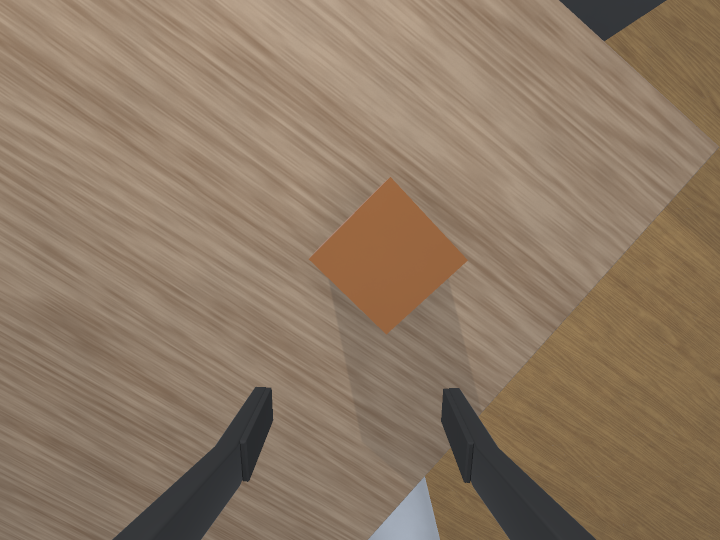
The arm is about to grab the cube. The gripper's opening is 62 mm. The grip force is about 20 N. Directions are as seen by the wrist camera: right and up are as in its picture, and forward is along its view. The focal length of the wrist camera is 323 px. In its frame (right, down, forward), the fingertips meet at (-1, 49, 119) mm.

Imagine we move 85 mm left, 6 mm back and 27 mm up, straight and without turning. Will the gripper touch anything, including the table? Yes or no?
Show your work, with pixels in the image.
Path of the gripper's tip: (357, 404) to (115, 334)
Height above the table: 131 mm to 131 mm
Nothing is in the way.
Answer: No

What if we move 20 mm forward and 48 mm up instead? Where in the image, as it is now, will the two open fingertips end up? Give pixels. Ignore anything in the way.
(285, 271) and (429, 273)

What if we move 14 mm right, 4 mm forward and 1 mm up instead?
(312, 397) and (475, 398)

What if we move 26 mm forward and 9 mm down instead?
(288, 399) and (427, 400)

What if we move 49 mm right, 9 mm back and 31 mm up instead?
(410, 323) and (593, 324)
